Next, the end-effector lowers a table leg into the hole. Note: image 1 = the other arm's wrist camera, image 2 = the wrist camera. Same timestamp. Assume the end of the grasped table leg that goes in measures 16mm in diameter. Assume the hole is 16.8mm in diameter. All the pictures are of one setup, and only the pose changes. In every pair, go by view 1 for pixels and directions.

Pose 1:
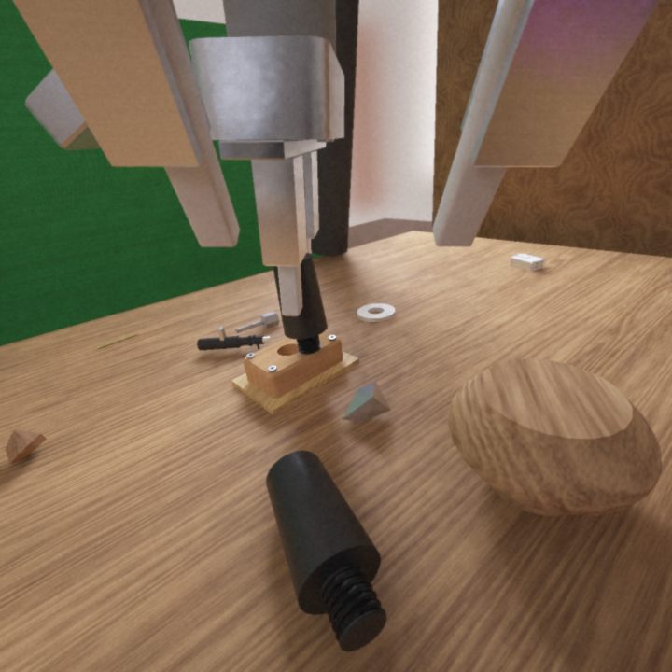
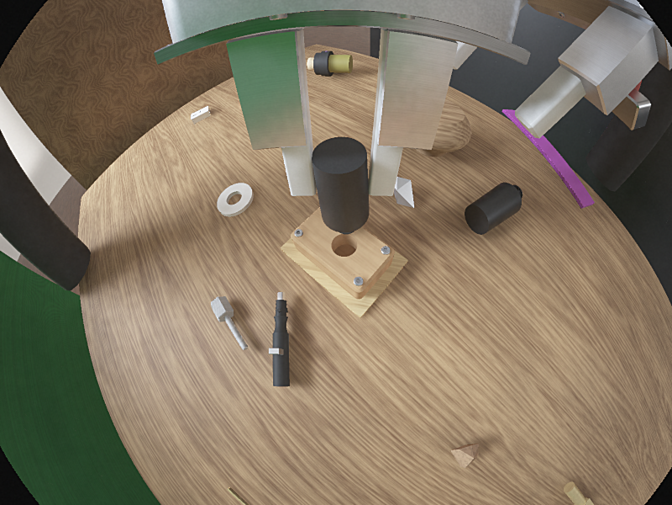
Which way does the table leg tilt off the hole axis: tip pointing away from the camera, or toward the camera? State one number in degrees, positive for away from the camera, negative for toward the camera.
-1.2

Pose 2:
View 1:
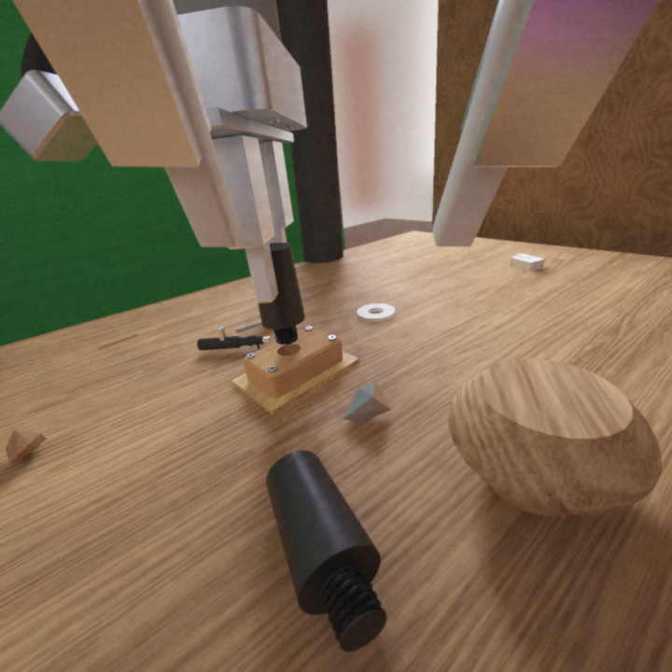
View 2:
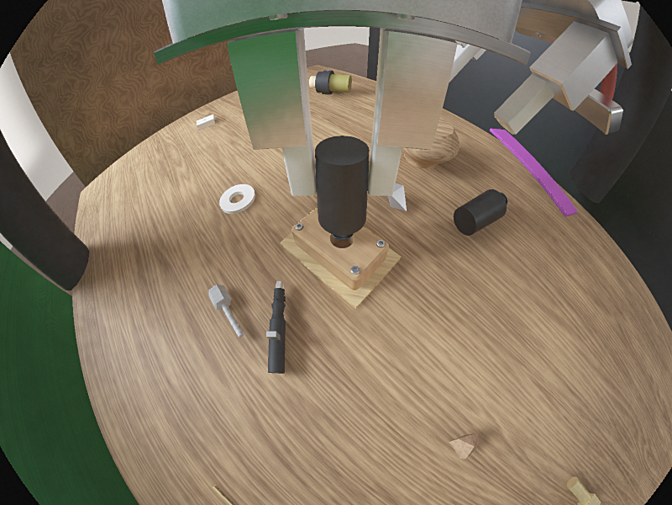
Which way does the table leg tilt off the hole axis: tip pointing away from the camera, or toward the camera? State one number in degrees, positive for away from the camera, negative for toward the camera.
0.0

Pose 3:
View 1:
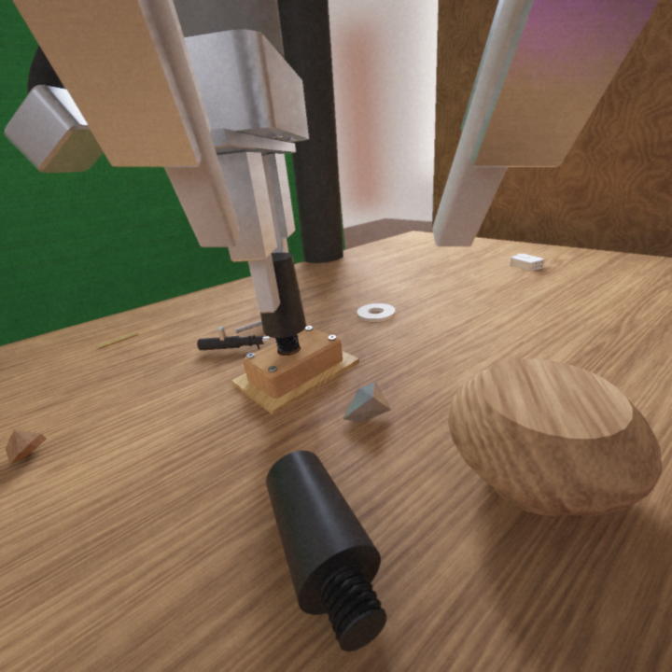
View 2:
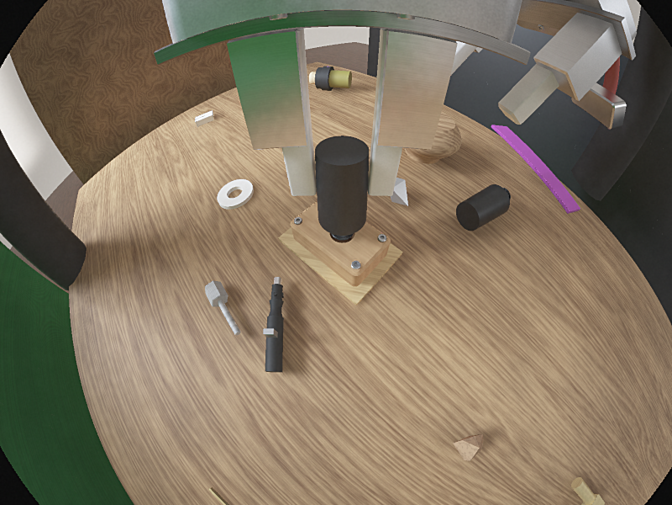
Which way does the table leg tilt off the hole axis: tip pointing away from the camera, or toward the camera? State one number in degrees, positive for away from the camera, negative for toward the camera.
-0.2
